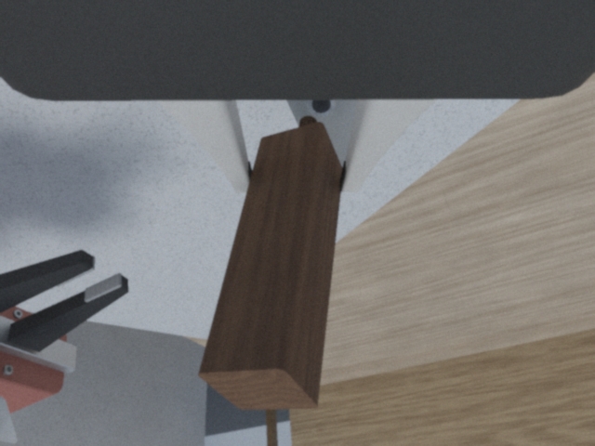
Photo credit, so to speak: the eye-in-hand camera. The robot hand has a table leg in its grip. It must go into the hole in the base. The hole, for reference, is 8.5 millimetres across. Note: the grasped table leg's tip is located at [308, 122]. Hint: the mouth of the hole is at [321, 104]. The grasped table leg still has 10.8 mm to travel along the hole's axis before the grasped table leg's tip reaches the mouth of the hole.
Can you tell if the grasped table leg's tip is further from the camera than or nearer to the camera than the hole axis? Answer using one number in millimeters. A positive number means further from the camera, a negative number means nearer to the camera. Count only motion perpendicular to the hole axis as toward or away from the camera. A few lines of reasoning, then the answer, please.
Leading end at [308, 122], hole at [321, 104]
Gap along the axis ≈ 10.8 mm
Pushed straight in, it lands at [308, 110]
Its miss has a component of 4.7 px further from the camera
Scale that way ≈ 2.06 px/mm
Offset = 4.7 / 2.06 = 2.3 mm
Answer: +2.3
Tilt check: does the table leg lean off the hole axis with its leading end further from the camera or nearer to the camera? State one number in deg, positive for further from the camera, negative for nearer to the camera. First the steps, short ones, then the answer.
Leading end at [308, 122]
50 mm back along its center line: [293, 206]
If it were straight, that would be at [311, 199]
The difference has a component of 7.2 px further from the camera
At about 2.2 px/mm, that's 7.2 / 2.2 = 3.3 mm
Its back end leans asin(3.3 / 50) = 4° that way, so its leading end points nearer to the camera
Answer: -4
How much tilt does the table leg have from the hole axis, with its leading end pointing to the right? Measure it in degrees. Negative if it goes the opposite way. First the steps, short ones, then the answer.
Leading end at [308, 122]
50 mm back along its center line: [293, 206]
If it were straight, that would be at [311, 199]
The difference has a component of 19.4 px to the left
At about 2.9 px/mm, that's 19.4 / 2.9 = 6.7 mm
Its back end leans asin(6.7 / 50) = 8° that way, so its leading end points to the right
Answer: +8
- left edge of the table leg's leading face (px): [299, 122]
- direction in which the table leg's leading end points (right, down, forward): [0.12, -0.74, 0.67]
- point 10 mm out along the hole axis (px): [322, 116]
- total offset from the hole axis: 6.4 mm
